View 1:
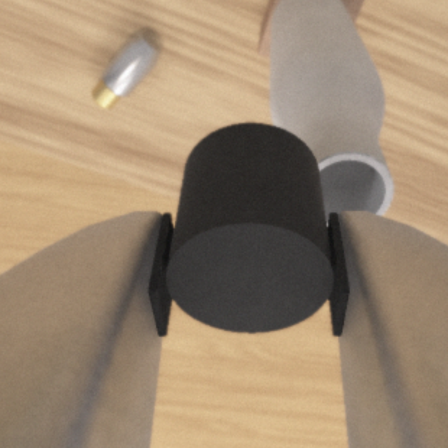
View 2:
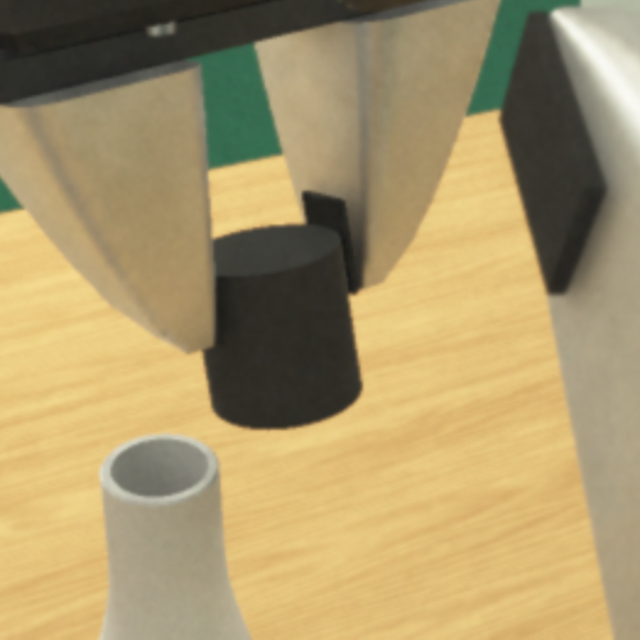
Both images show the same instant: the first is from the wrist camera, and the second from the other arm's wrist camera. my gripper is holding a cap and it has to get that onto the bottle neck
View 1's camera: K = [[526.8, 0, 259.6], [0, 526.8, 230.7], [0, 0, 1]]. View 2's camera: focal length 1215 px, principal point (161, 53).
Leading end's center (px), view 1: (251, 179)
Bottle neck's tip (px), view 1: (346, 194)
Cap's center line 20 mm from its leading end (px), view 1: (250, 260)
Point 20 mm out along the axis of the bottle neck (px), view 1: (359, 252)
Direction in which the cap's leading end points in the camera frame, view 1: [0.00, -0.69, 0.72]
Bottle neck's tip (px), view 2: (159, 466)
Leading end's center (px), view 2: (286, 395)
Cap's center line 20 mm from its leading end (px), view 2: (267, 277)
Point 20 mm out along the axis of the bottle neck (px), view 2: (150, 357)
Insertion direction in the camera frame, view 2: [0.07, 0.96, 0.26]
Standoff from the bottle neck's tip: 10.9 mm
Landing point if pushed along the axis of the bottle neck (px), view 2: (289, 454)
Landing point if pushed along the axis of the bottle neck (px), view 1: (253, 153)
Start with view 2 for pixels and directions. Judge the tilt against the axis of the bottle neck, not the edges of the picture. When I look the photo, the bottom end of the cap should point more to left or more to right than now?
left
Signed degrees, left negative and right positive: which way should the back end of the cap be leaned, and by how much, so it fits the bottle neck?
+5.6°
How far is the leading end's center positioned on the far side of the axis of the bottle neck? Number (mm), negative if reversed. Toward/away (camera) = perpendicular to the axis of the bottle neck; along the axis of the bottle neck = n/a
1.4
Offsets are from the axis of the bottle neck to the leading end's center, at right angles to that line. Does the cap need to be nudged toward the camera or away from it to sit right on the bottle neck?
Toward it
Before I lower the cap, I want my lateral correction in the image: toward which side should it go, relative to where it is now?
The left.
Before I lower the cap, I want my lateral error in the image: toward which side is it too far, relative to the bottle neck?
The right.
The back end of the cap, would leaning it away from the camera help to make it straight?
No
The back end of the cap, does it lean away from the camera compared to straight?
Yes
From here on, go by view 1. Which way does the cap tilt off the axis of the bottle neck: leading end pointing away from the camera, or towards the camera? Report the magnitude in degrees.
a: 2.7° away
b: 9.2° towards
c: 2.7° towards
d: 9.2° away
b
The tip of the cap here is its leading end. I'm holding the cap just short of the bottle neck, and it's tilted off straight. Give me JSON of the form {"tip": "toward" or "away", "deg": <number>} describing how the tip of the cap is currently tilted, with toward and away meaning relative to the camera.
{"tip": "toward", "deg": 9.2}
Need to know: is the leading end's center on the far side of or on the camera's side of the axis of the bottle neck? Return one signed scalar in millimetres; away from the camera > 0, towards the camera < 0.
-11.6
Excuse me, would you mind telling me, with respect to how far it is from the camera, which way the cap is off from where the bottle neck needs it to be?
Too near the camera
